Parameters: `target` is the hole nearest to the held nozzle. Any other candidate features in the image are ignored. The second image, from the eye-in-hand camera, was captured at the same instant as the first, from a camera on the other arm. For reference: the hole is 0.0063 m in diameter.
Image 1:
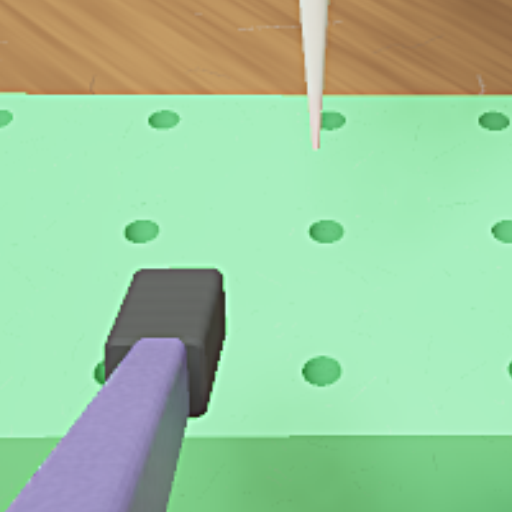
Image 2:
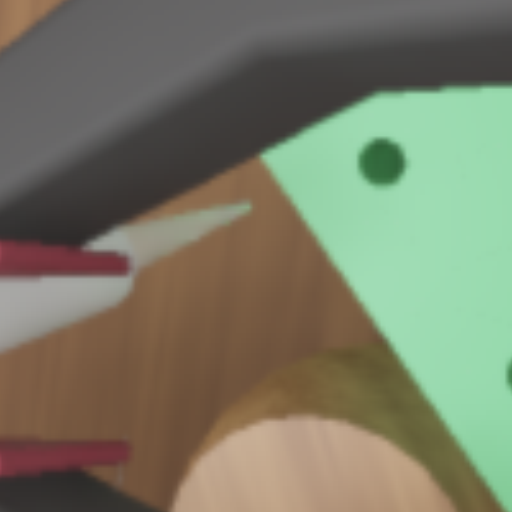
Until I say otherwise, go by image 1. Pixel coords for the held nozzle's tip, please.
[315, 147]

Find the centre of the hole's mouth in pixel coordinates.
[322, 371]

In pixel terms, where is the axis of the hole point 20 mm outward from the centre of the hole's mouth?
[321, 277]

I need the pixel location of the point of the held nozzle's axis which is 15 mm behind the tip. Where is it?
[314, 58]

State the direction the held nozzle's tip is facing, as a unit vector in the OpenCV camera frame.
[-0.03, 0.84, 0.55]

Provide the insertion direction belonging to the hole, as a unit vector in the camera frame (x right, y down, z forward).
[-0.03, 0.84, 0.55]

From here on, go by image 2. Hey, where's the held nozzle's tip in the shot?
[247, 206]

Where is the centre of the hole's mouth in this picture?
[382, 162]

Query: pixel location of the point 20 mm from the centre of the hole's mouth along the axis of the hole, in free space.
[328, 182]

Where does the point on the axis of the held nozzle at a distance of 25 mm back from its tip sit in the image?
[151, 240]

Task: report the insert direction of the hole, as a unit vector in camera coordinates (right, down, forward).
[0.52, -0.20, 0.83]

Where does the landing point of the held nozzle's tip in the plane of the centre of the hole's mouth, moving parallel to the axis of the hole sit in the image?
[379, 159]

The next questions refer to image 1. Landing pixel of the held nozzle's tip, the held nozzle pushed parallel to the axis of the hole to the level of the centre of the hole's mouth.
[318, 371]

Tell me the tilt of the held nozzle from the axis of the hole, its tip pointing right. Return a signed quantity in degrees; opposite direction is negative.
0
